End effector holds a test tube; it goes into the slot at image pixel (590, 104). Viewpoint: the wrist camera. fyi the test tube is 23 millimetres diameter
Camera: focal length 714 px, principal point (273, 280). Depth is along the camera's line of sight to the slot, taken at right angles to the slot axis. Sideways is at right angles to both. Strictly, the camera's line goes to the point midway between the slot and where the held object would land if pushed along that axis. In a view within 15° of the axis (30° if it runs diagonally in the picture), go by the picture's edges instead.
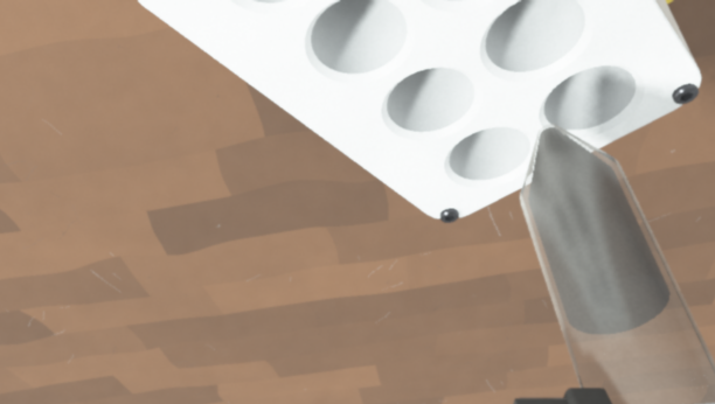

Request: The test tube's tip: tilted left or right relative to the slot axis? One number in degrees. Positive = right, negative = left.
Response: -3
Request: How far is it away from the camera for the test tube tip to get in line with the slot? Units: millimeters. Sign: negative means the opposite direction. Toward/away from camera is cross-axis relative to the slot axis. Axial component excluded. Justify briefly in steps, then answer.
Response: Tip at (548, 132), slot at (590, 104)
Gap along the axis ≈ 19.8 mm
Pushed straight in, it lands at (532, 78)
Its miss has a component of 44.8 px towards the camera
Scale that way ≈ 2.48 px/mm
Offset = 44.8 / 2.48 = 18.1 mm
Answer: 18.1
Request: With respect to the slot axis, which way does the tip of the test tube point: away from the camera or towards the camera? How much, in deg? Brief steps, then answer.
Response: If it were straight, the test tube would be seen about 50° from end-on
It's seen about 43° from end-on
Its tail end leans 50 - 43 = 7° towards the camera, so its tip points away from the camera
Answer: 7° away
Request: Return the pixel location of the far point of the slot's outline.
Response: (598, 130)
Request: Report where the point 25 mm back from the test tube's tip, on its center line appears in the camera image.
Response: (575, 201)
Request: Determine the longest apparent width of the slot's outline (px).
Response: 98
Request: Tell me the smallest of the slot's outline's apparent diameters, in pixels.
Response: 57
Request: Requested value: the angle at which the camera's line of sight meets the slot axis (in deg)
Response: 49
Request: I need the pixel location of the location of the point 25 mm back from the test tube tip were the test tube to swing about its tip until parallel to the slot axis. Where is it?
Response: (572, 211)
